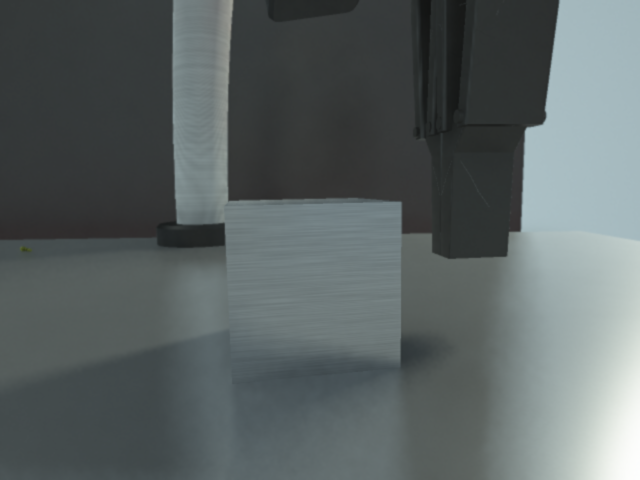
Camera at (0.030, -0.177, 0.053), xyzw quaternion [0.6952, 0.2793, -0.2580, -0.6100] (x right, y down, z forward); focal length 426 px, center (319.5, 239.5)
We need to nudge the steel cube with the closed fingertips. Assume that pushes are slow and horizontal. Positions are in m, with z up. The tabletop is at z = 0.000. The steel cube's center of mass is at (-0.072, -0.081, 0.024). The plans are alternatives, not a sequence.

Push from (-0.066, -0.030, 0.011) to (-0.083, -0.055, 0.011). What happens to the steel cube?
It slides, and turns counterclockwise by about 20° (seen from above).

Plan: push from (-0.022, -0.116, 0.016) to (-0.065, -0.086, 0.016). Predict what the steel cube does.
It slides along with almost no turn.

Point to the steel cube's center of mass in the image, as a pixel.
(304, 274)
